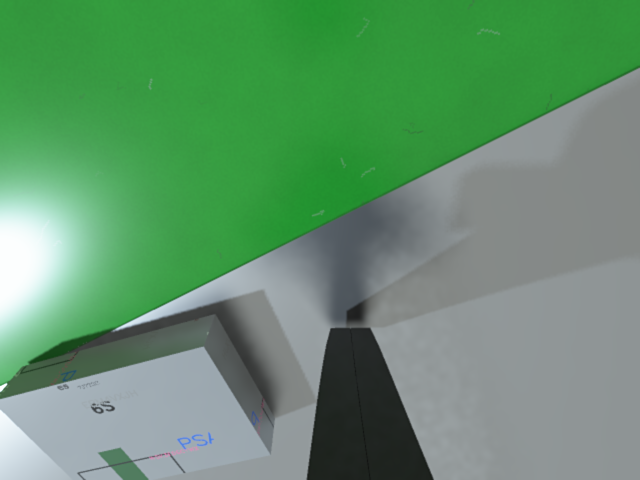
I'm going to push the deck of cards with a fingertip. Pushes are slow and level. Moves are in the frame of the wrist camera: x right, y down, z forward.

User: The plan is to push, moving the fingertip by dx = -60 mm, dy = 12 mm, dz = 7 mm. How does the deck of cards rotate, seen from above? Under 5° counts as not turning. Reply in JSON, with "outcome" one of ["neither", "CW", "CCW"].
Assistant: {"outcome": "CCW"}

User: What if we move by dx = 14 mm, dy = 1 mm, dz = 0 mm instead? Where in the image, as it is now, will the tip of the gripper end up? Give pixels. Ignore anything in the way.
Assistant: (387, 337)

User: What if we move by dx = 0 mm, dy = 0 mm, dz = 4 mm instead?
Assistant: (349, 332)

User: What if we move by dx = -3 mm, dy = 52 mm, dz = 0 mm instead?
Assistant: (341, 474)
